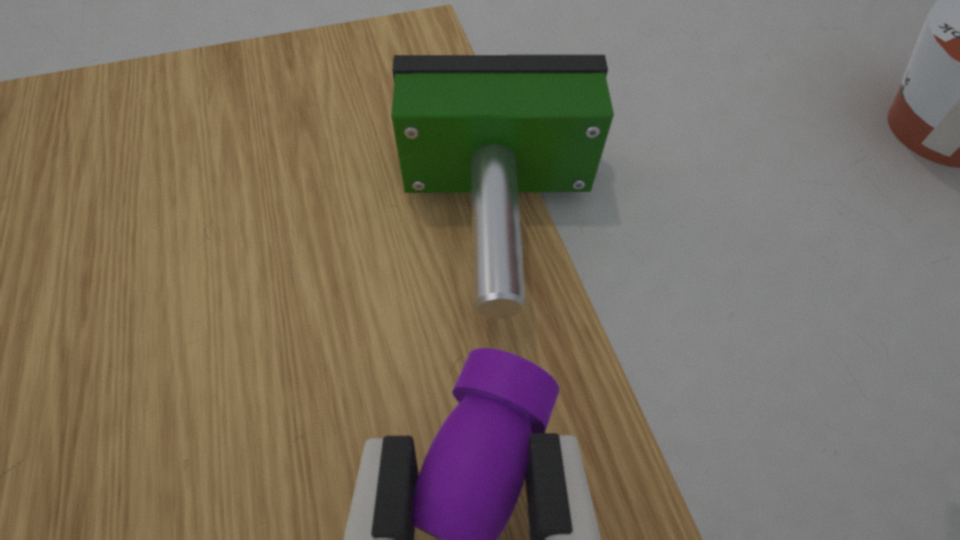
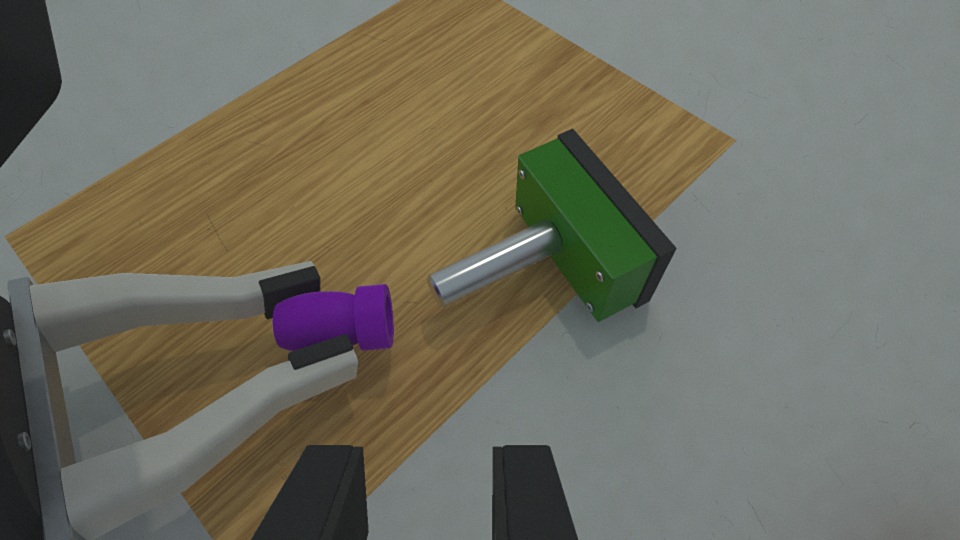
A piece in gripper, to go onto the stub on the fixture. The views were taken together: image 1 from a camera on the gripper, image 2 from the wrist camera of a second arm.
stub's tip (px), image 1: (499,308)
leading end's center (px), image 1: (513,372)
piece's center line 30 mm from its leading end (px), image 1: (464,495)
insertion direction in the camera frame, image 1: [-0.02, -0.86, 0.52]
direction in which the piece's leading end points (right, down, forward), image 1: [0.39, -0.79, 0.47]
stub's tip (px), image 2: (433,292)
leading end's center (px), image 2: (389,315)
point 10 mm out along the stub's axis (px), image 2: (410,304)
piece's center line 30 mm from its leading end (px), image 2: (306,323)
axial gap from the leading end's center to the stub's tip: 19 mm
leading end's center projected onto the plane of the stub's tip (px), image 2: (435,293)
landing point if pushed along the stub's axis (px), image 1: (509,302)
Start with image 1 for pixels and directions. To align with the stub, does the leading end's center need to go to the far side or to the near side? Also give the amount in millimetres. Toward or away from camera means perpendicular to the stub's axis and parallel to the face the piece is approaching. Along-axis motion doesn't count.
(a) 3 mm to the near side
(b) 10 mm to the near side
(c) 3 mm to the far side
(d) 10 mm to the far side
c
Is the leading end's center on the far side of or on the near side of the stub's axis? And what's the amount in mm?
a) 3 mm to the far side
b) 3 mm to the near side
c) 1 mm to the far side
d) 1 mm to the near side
b
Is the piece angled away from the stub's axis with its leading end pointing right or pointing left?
right
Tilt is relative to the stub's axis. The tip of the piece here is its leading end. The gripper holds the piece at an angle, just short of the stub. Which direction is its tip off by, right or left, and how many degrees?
Right, 24 degrees
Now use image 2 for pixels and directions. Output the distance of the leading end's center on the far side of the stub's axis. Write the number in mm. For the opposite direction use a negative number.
-4
